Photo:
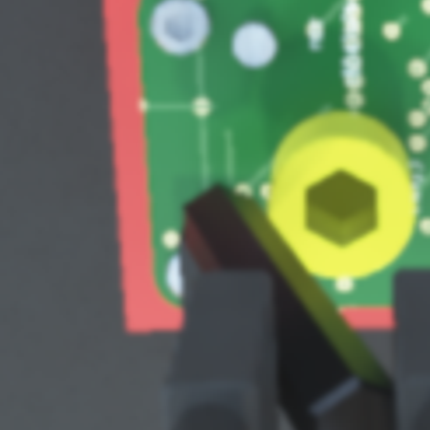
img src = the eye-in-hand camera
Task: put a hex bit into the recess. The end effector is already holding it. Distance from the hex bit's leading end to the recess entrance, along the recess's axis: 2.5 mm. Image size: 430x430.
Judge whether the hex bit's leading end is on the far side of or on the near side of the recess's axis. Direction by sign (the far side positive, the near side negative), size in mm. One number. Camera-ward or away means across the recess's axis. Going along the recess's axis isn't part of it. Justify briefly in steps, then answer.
Tip at (218, 220), recess at (341, 208)
Gap along the axis ≈ 2.5 mm
Pushed straight in, it lands at (220, 214)
Its miss has a component of 22.3 px to the far side
Scale that way ≈ 7.95 px/mm
Offset = 22.3 / 7.95 = 2.8 mm
So: 2.8

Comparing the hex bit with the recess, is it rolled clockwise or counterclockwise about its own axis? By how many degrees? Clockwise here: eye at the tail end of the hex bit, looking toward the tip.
1° counterclockwise

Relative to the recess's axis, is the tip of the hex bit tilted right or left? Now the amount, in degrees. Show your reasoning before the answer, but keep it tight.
Tip at (218, 220)
50 mm back along its center line: (334, 392)
If it were straight, that would be at (176, 383)
The difference has a component of 157.0 px right
At about 11.16 px/mm, that's 157.0 / 11.16 = 14.1 mm
Its tail end leans asin(14.1 / 50) = 16° that way, so its tip points left
So: 16° left
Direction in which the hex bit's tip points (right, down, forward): [-0.36, -0.39, 0.85]
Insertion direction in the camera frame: [-0.08, -0.37, 0.93]
